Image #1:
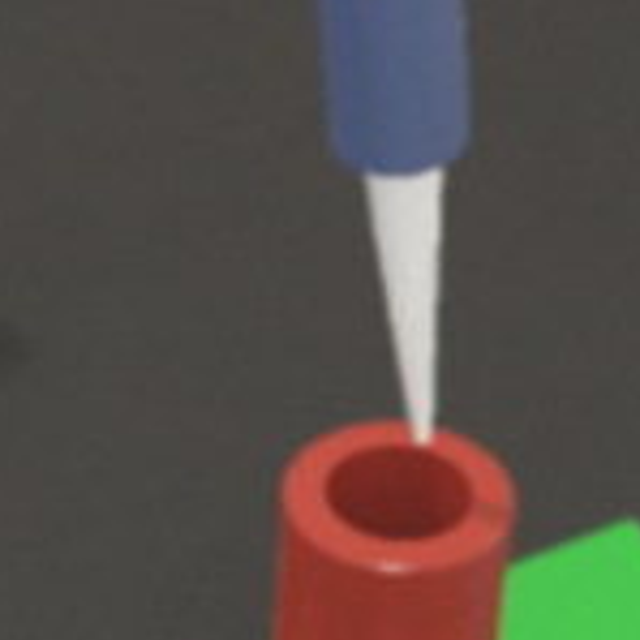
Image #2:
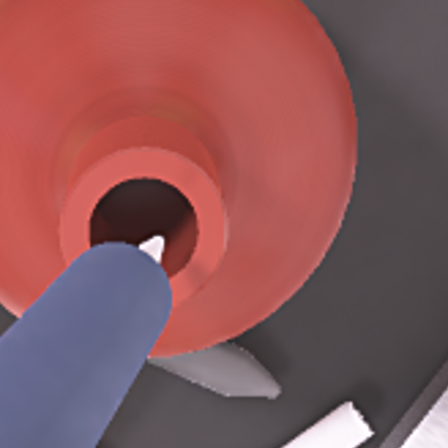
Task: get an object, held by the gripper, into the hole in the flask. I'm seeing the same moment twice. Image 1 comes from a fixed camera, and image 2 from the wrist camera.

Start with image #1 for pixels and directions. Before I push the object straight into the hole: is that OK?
Not yet. Swing the object's tail end 7° right and 3° away from the camera, pivoting on its tip. Then slide it straight in.
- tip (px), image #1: (422, 438)
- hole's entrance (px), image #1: (398, 492)
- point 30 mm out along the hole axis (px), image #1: (426, 187)
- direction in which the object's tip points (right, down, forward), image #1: [0.18, 0.72, 0.67]
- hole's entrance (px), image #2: (143, 231)
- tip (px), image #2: (158, 241)
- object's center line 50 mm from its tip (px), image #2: (79, 346)
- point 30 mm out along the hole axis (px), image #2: (143, 287)
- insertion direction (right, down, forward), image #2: [0.10, -0.29, 0.95]
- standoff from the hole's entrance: 5.2 mm
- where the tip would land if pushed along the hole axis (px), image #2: (157, 232)
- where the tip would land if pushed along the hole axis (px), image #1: (417, 489)
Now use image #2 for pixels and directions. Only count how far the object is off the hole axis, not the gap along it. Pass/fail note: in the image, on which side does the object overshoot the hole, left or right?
Right
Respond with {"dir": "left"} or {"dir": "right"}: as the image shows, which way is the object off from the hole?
{"dir": "right"}
